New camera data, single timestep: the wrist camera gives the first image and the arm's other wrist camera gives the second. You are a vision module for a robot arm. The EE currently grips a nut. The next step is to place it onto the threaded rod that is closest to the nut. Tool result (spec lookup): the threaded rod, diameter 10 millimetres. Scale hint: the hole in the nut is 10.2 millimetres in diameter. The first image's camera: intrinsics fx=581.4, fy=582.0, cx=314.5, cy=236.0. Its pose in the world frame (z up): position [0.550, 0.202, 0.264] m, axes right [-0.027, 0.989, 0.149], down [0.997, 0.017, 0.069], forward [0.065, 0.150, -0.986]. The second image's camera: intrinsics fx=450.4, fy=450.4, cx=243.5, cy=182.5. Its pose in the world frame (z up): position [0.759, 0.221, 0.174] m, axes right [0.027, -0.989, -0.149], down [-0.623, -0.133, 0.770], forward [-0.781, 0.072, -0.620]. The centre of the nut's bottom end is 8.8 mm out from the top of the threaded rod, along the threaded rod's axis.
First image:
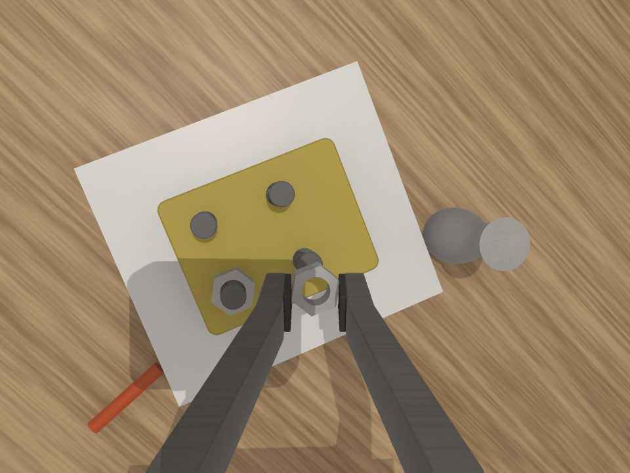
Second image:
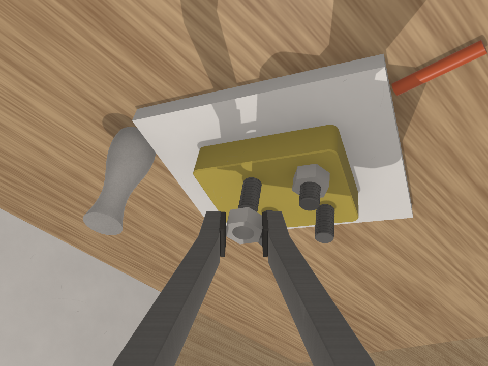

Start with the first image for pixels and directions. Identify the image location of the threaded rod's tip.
(310, 264)
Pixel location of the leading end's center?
(313, 285)
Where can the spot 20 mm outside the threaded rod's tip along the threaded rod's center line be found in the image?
(318, 271)
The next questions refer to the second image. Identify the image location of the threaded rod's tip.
(247, 211)
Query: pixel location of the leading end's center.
(245, 218)
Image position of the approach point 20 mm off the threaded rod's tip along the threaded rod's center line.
(241, 246)
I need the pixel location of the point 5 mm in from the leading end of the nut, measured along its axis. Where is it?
(244, 227)
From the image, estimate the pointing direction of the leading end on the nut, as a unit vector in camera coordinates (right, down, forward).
[0.11, -0.73, 0.68]
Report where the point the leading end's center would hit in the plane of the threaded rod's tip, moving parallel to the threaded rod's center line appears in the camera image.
(247, 203)
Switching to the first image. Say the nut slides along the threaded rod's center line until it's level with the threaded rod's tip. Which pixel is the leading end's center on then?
(310, 282)
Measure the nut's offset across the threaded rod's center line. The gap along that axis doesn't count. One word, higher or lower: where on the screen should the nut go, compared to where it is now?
higher
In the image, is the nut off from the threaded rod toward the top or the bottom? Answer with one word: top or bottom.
bottom
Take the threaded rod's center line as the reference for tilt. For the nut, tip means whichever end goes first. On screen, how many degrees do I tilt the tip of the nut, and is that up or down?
4.1°, down
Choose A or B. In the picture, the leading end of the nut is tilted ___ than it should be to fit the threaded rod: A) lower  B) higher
B
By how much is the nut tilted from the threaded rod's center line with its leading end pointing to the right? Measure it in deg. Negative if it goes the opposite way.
2.3
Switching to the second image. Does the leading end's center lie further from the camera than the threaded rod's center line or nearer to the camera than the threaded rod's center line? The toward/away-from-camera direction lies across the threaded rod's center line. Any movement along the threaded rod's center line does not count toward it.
nearer
